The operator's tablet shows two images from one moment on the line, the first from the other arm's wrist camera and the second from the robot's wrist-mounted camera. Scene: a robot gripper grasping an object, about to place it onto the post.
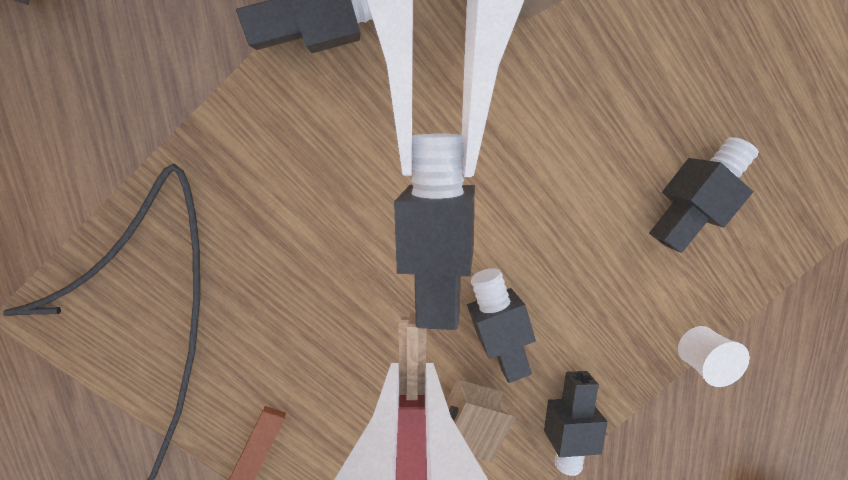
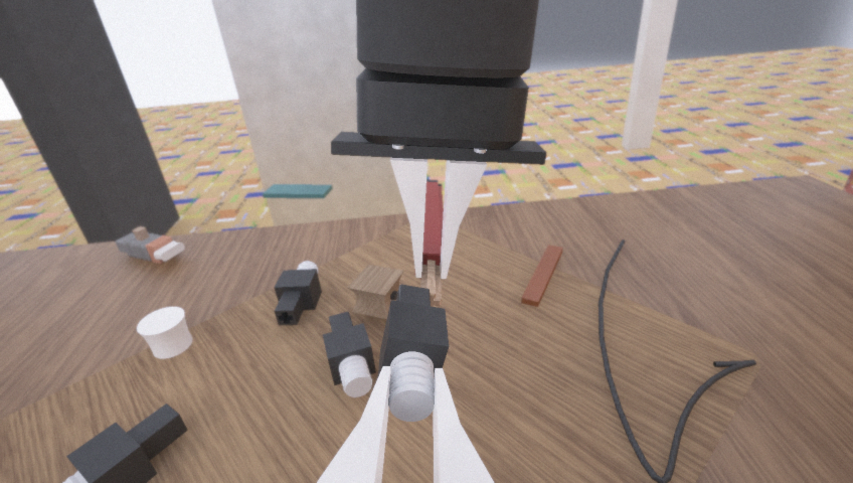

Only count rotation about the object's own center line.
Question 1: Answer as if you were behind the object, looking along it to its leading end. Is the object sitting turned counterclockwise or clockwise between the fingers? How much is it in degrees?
Clockwise, 9°

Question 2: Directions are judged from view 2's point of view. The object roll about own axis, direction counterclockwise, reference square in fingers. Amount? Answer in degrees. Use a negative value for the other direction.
-9

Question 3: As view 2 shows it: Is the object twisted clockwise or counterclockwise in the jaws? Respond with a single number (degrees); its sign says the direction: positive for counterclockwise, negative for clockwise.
-9
